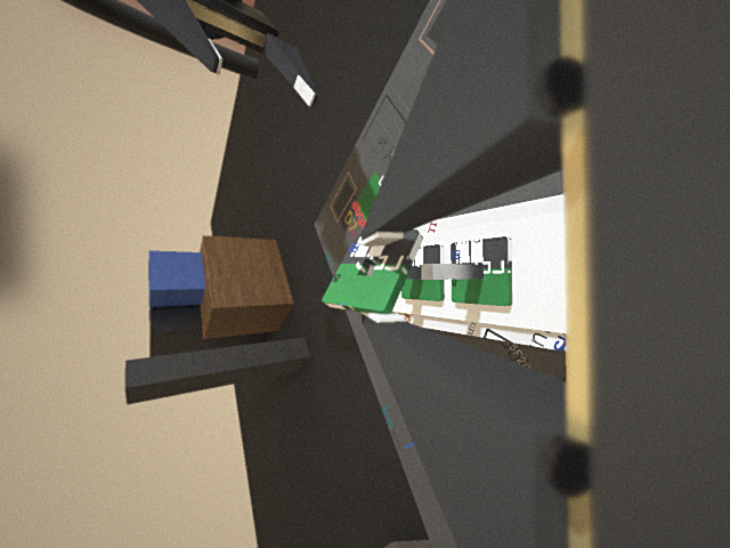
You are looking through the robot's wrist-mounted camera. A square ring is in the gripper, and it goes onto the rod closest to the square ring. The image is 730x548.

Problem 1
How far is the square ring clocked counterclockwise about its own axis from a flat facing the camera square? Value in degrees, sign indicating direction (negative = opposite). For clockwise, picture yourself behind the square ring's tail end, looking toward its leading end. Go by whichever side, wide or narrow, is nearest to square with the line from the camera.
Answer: 28
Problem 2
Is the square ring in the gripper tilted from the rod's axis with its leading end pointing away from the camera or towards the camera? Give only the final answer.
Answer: Away
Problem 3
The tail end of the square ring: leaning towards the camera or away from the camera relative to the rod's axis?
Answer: Towards
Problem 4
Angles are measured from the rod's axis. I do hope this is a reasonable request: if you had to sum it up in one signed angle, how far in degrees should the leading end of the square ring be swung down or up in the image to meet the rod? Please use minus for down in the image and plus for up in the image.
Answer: +33°
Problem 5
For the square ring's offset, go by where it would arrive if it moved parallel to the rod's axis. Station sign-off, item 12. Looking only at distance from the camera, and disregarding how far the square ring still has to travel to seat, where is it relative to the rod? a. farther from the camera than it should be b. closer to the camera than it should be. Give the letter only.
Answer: b
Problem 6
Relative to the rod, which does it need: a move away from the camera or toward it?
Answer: away
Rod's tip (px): (427, 271)
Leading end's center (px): (374, 273)
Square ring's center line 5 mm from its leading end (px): (367, 267)
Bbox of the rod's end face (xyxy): [421, 263, 433, 279]
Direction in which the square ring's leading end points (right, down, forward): [0.59, 0.54, 0.60]
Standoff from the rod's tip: 38 mm
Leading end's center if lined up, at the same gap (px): (370, 271)
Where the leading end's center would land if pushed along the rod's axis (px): (430, 273)
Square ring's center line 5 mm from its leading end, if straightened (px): (365, 273)
